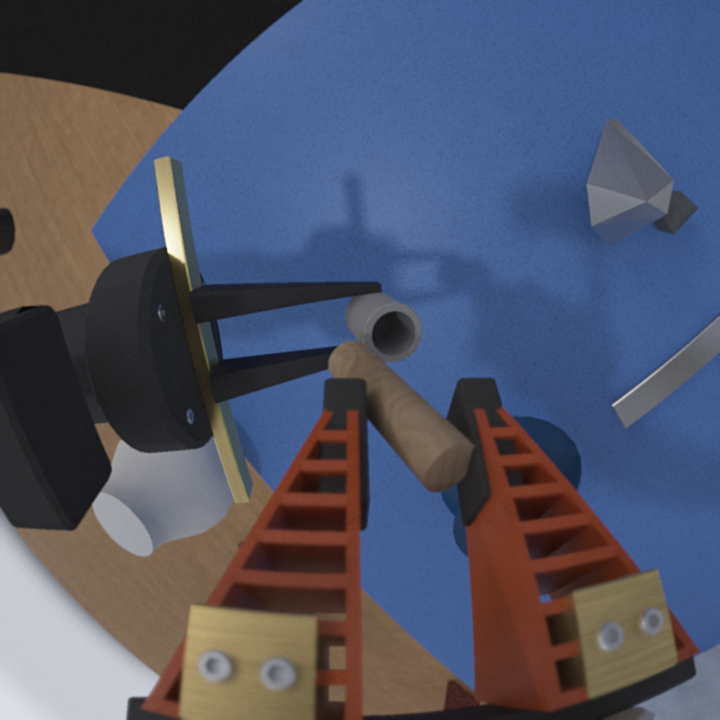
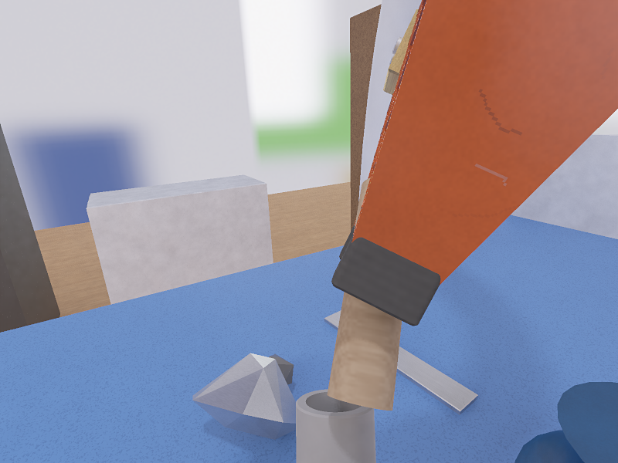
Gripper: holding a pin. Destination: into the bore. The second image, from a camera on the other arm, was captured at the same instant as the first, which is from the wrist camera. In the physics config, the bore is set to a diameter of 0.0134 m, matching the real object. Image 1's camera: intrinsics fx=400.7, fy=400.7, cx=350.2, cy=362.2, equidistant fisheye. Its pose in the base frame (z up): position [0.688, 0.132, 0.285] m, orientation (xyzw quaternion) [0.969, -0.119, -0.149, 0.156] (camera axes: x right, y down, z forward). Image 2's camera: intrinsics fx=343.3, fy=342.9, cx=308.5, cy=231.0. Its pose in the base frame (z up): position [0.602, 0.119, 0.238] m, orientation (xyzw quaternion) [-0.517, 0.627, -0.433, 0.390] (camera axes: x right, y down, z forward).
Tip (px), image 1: [349, 361]
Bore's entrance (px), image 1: [394, 333]
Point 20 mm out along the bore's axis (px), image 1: [418, 353]
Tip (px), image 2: [359, 401]
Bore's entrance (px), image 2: [334, 401]
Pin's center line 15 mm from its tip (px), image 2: [369, 323]
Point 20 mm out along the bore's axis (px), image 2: [332, 313]
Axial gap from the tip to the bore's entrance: 4.8 mm
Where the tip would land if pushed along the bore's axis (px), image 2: [360, 428]
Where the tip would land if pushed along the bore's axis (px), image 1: [345, 355]
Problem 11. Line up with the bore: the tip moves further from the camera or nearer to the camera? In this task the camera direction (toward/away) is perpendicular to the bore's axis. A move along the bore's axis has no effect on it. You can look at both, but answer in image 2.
Further
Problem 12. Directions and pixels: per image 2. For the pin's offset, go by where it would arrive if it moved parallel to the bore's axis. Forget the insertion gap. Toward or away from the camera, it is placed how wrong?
Too much toward the camera
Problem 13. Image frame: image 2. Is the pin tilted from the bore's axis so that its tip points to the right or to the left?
Left
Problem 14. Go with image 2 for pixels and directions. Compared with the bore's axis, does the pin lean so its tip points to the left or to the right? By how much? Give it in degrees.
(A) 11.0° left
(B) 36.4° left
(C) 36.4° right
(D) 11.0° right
A
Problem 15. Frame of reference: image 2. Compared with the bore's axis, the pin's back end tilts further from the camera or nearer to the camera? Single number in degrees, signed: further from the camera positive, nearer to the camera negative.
13.5
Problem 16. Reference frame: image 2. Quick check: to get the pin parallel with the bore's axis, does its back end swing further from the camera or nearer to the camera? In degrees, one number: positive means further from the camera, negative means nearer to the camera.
-13.5
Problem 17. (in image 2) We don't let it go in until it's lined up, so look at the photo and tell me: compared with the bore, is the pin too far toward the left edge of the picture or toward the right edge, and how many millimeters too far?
Toward the right edge, 5.2 mm
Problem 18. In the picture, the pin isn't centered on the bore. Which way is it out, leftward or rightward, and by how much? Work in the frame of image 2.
Rightward, 5.2 mm
